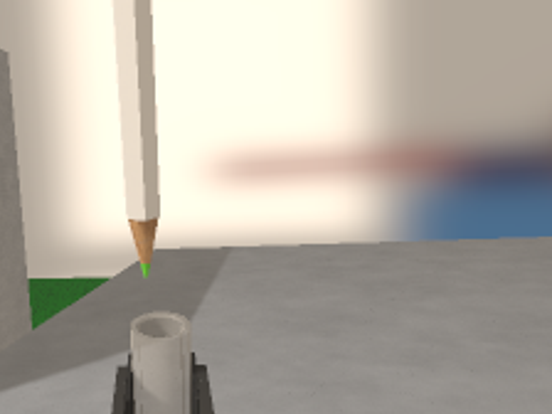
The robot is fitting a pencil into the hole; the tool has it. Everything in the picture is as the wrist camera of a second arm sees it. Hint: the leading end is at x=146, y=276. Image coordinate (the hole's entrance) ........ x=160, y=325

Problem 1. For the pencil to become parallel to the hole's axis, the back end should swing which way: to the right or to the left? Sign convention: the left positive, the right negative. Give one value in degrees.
-1
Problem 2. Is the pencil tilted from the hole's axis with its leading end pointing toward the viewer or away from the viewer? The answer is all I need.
Away
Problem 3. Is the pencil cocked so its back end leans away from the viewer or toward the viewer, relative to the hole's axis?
Toward
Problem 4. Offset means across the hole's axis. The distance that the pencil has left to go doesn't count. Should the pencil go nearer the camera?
No
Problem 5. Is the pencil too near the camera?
Yes
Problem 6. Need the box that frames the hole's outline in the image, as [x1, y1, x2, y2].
[138, 315, 182, 336]
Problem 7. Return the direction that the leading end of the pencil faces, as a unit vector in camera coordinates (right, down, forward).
[0.04, 0.92, 0.39]
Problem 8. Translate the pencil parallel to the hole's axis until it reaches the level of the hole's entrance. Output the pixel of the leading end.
x=148, y=331
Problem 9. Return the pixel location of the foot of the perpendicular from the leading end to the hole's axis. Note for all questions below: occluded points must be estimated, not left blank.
x=158, y=271
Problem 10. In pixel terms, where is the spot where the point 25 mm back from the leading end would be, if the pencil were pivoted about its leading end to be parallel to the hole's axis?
x=142, y=162
